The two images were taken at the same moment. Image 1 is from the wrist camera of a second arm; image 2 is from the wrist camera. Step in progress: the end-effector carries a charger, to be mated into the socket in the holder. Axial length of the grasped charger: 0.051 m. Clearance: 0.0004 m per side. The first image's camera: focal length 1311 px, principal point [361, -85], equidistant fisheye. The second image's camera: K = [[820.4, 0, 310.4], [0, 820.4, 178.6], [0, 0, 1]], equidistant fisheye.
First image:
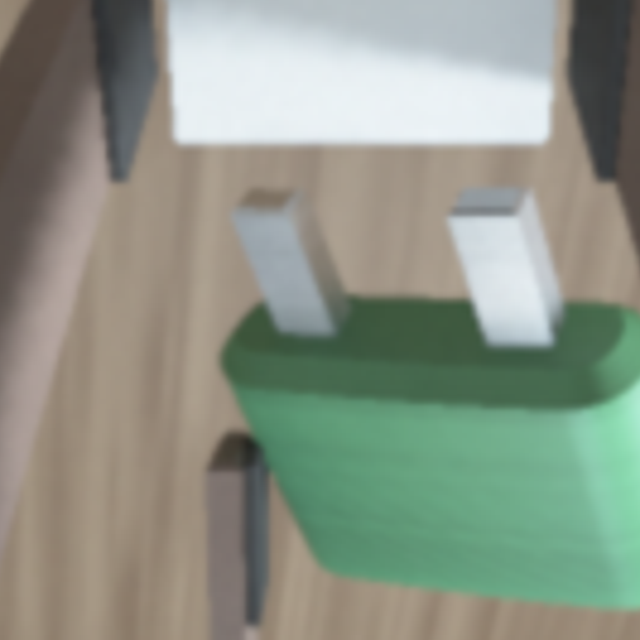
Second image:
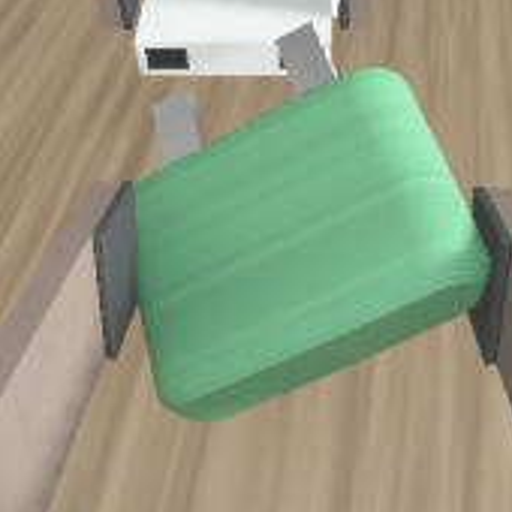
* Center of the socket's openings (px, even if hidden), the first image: [361, 120]
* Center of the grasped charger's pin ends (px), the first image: [372, 198]
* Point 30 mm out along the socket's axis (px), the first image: [361, 377]
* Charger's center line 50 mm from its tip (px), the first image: [500, 553]
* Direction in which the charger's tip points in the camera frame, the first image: [-0.28, -0.89, -0.35]
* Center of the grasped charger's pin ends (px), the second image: [234, 68]
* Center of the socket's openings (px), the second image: [233, 58]
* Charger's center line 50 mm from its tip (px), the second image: [326, 353]
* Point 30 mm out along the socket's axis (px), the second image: [218, 207]
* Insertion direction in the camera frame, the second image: [0.01, -0.79, 0.61]
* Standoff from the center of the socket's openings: 6.0 mm
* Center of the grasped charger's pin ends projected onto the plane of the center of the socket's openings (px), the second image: [237, 42]
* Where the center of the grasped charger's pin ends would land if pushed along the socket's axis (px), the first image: [372, 140]
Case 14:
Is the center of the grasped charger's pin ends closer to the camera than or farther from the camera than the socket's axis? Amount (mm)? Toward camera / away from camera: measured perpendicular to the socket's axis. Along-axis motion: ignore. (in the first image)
Closer, 3.5 mm
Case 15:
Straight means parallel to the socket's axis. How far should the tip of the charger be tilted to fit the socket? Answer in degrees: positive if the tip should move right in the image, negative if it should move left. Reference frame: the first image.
+16°
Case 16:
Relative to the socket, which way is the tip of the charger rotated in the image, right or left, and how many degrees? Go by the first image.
Left, 16 degrees
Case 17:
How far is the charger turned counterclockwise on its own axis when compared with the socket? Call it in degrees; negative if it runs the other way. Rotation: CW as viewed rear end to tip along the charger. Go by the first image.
23
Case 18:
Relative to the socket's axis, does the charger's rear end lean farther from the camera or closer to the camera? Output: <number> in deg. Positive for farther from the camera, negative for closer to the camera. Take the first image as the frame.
0
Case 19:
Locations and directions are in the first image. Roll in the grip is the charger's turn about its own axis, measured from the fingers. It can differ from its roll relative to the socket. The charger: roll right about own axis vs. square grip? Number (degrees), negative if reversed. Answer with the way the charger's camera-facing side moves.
-24
